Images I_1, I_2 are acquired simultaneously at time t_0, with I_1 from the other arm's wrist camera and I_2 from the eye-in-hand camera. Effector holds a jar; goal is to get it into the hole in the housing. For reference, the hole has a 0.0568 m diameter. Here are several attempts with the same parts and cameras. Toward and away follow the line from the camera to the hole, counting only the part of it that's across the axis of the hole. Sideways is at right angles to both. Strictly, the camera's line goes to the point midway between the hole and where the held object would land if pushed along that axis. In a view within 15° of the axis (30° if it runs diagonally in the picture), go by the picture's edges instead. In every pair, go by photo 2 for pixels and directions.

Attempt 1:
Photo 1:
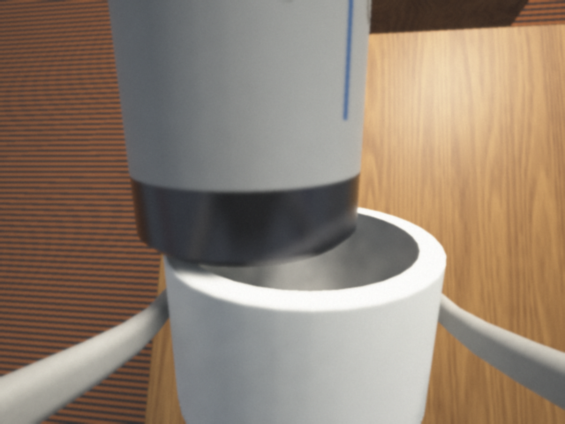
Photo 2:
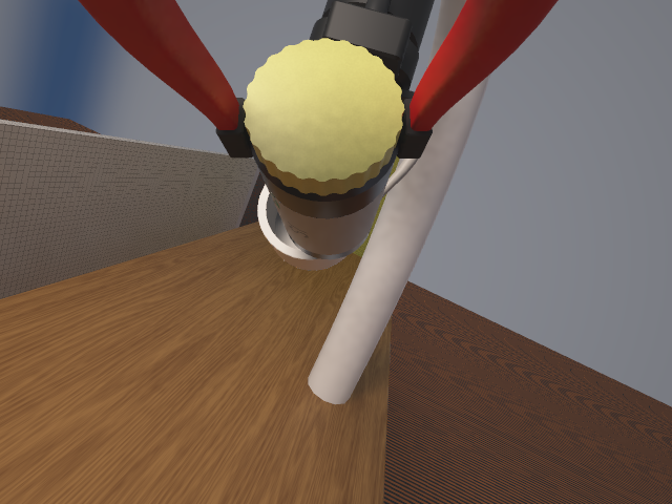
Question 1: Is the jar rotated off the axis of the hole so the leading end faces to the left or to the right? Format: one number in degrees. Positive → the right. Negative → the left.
0

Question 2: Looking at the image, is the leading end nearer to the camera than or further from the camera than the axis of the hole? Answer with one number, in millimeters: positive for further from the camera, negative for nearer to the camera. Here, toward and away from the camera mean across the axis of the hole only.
-8.5
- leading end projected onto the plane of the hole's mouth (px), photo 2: (328, 218)
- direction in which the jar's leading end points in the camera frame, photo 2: [-0.01, 0.22, 0.98]

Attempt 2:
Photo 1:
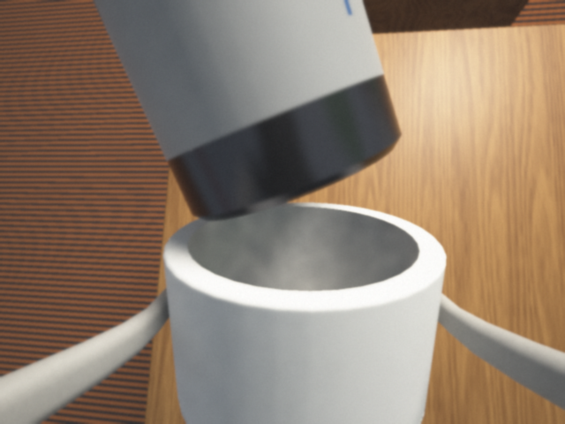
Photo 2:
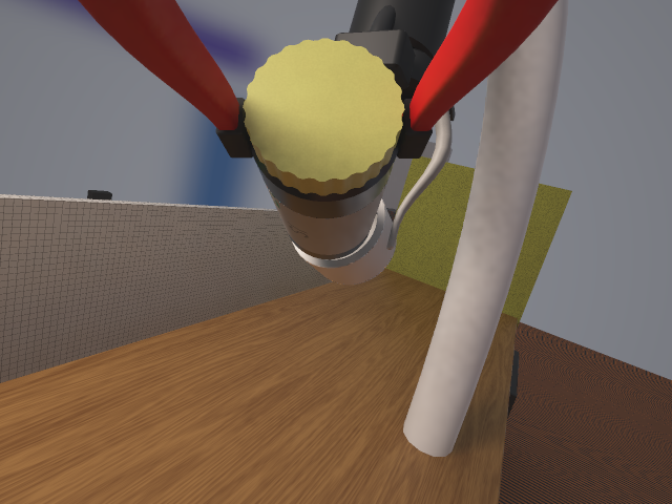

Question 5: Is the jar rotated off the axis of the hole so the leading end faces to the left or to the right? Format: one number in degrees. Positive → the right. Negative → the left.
-11

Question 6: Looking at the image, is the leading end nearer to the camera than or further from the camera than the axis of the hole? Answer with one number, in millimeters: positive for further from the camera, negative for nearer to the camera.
-4.2
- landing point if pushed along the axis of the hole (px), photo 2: (335, 227)
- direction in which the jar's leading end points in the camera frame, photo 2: [-0.01, 0.22, 0.98]

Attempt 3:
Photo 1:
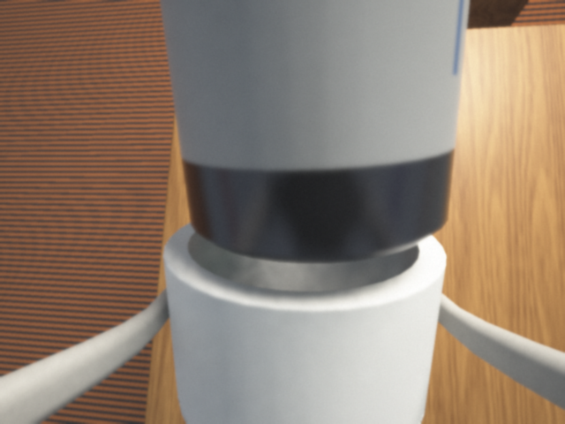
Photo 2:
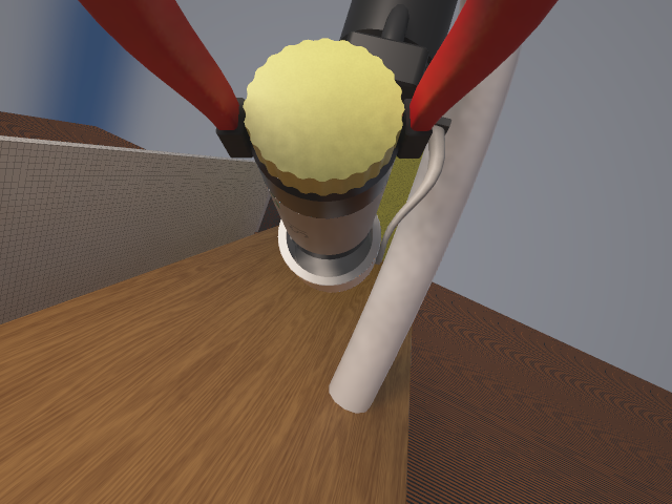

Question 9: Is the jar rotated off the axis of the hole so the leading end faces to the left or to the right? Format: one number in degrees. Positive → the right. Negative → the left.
-3

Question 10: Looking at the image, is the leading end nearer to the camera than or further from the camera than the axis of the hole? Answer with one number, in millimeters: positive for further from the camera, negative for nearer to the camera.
8.1
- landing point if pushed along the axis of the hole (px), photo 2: (329, 221)
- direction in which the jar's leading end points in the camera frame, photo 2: [-0.01, 0.22, 0.98]

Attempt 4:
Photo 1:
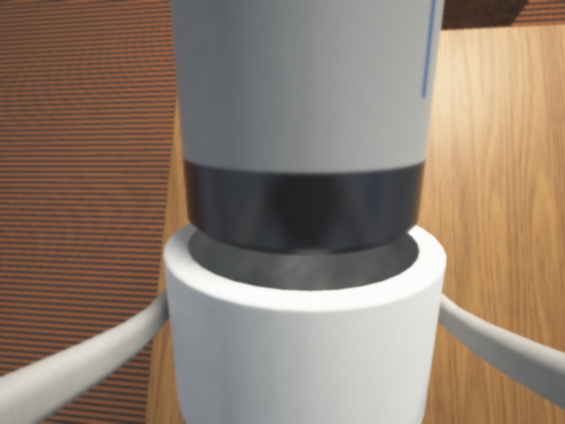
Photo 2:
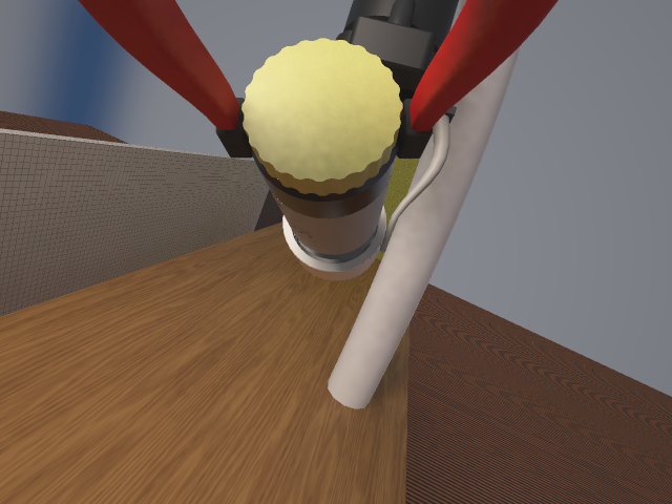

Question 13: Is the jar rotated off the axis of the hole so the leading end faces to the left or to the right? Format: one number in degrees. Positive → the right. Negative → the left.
0

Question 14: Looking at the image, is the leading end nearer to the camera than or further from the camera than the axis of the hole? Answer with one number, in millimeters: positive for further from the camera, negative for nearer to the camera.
0.1
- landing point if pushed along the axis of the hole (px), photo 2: (335, 220)
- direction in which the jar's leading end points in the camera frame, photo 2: [0.03, 0.22, 0.98]

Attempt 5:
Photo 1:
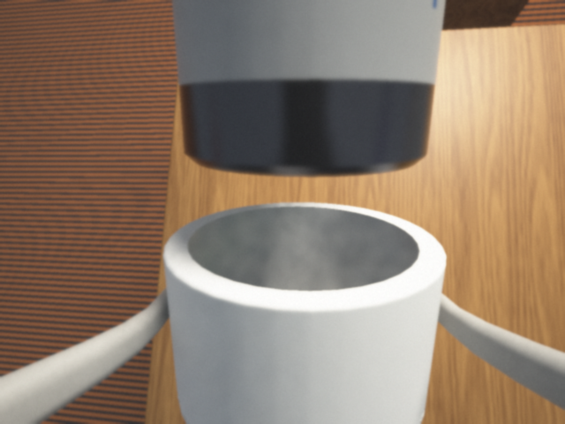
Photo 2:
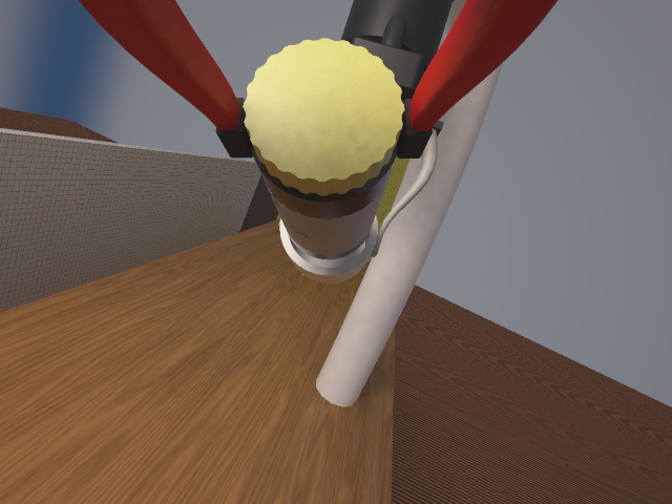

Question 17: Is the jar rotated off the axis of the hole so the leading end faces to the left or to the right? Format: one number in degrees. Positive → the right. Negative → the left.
0

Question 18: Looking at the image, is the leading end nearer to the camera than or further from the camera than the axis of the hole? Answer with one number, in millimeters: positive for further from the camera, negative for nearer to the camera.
0.0
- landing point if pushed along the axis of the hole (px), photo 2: (329, 227)
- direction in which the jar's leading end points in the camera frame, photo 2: [-0.01, 0.22, 0.98]

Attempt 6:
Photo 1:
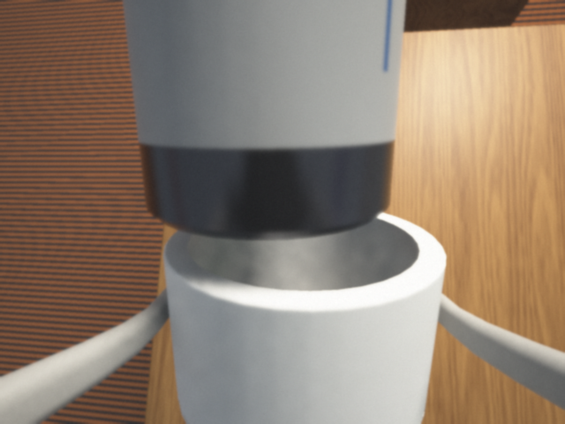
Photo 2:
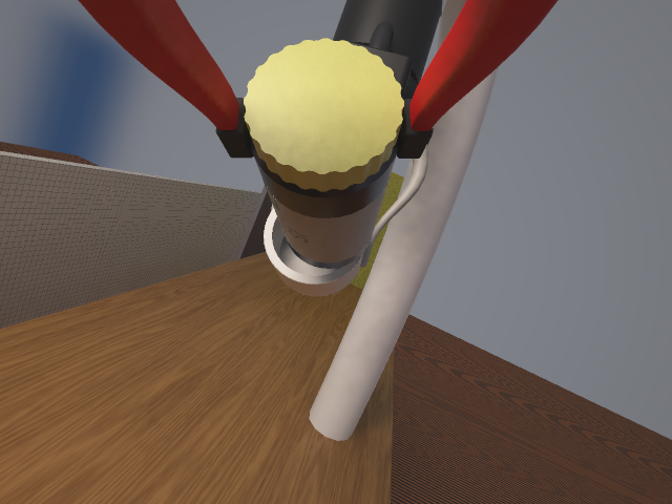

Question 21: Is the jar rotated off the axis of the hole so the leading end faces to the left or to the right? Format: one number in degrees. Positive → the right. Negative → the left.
0

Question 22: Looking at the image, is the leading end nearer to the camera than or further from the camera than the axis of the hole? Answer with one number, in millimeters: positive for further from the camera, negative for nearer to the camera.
0.2
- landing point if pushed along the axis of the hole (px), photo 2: (328, 232)
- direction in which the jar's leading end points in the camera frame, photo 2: [-0.01, 0.29, 0.96]
